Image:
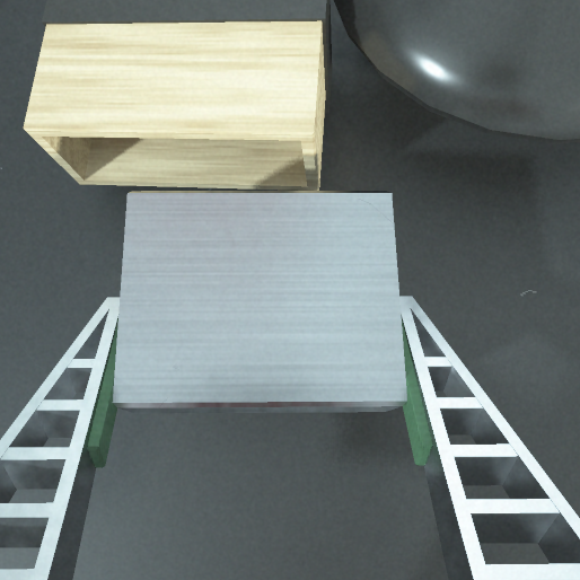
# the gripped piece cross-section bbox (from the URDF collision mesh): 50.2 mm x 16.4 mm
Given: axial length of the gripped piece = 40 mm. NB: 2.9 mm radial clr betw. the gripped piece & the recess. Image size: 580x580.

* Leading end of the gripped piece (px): (260, 206)
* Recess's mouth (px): (180, 162)
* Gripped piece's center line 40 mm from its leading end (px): (260, 407)
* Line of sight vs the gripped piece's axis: 67°
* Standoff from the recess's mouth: 12.9 mm
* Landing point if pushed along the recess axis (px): (265, 149)

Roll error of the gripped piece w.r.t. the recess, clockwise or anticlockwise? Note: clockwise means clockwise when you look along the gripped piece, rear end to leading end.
Clockwise

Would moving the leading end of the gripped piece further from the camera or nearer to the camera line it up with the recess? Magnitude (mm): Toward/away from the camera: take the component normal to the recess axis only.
Further, 12.0 mm

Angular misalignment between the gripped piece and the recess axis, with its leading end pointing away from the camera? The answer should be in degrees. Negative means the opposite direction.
2

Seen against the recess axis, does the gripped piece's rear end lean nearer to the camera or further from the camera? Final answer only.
Nearer

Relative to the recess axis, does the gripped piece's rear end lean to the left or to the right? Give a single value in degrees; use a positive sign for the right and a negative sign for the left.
5

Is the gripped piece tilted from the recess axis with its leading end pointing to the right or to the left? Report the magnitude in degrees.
Left, 5°

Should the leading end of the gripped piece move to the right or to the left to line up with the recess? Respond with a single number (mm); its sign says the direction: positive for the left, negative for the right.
17.8

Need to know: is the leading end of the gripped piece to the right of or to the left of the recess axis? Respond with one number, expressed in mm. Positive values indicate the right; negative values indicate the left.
17.8
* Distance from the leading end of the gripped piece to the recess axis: 21.5 mm
